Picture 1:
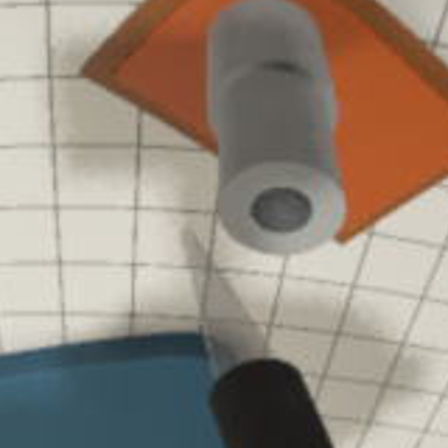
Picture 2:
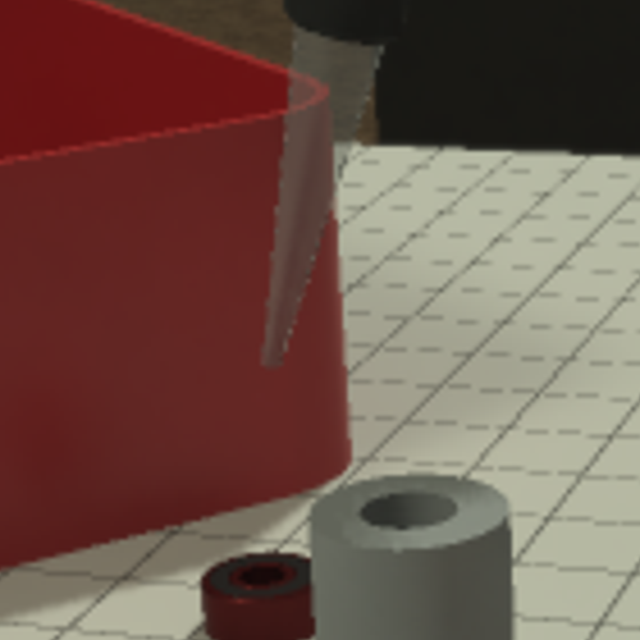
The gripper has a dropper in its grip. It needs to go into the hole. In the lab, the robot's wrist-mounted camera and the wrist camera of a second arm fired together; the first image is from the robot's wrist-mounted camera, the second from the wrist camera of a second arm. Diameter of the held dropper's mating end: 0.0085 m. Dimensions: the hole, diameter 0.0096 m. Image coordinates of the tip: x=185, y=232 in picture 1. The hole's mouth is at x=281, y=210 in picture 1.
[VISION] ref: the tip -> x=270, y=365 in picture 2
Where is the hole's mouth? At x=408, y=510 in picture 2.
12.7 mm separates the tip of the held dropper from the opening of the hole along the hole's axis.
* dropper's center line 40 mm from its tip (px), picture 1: x=269, y=423
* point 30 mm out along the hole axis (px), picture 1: x=291, y=334
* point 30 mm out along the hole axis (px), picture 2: x=392, y=207
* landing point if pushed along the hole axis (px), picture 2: x=279, y=487
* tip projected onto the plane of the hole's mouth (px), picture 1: x=187, y=186

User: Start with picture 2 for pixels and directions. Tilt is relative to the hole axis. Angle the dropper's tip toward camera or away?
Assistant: toward

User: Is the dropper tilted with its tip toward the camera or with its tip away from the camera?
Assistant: It's tilted 2° with its tip away from the camera.

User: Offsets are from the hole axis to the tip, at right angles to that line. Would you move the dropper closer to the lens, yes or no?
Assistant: Yes

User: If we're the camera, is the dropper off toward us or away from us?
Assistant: away from us

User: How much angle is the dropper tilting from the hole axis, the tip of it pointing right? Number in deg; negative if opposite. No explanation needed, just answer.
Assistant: -15

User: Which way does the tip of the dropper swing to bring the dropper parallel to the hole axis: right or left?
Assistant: right
